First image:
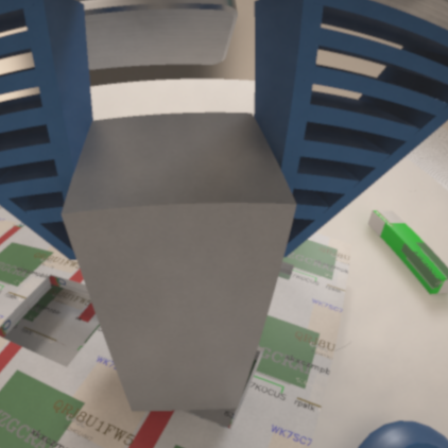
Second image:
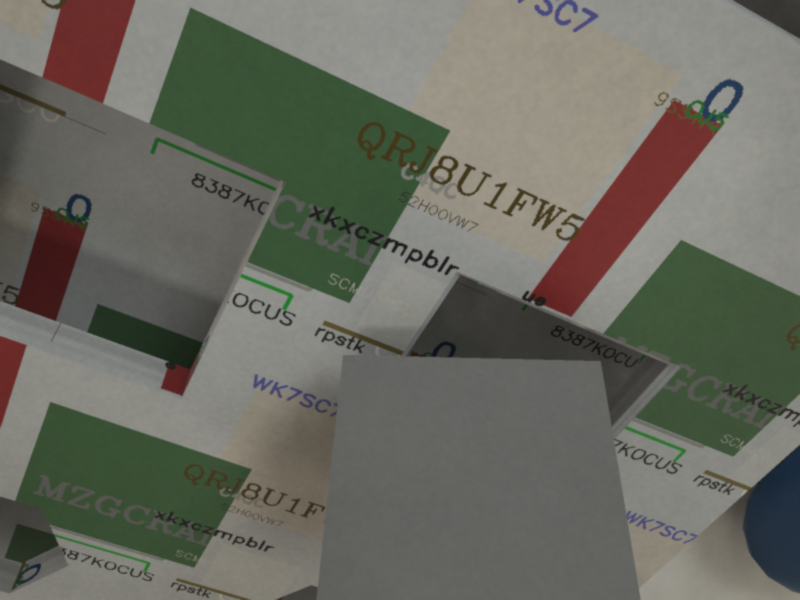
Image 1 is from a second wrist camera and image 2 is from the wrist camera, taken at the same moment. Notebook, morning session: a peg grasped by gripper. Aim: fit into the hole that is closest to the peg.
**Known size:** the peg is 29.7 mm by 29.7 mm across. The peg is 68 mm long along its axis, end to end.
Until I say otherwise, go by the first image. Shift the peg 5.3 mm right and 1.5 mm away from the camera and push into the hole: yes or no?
No. Swing the peg's back end 9 degrees away from the camera, pivoting on its leading end. Twist it 27 degrees clockwise, as seen from its back end. Then make that move, and push it straight in.
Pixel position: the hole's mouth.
(200, 367)
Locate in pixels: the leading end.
(183, 363)
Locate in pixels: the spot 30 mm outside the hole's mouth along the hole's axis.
(205, 294)
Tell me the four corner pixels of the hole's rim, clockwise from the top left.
(177, 320), (261, 349), (228, 426), (133, 387)
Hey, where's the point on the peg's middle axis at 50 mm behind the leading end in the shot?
(179, 233)
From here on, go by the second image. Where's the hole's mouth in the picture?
(505, 407)
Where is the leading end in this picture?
(464, 434)
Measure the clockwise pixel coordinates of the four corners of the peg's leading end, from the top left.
(342, 354), (600, 361), (566, 500), (353, 494)
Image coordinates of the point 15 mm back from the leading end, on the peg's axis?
(467, 540)
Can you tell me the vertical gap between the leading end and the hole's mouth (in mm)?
3.9 mm
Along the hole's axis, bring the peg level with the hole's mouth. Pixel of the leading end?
(463, 413)
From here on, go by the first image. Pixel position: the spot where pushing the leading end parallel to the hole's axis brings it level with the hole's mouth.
(183, 370)
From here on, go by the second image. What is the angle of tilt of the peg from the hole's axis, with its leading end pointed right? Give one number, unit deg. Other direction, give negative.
3
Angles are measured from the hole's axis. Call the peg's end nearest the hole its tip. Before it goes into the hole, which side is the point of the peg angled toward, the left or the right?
It's angled toward the right.
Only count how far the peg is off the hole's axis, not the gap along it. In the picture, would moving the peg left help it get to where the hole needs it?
No
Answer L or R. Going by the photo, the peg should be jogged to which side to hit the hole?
R
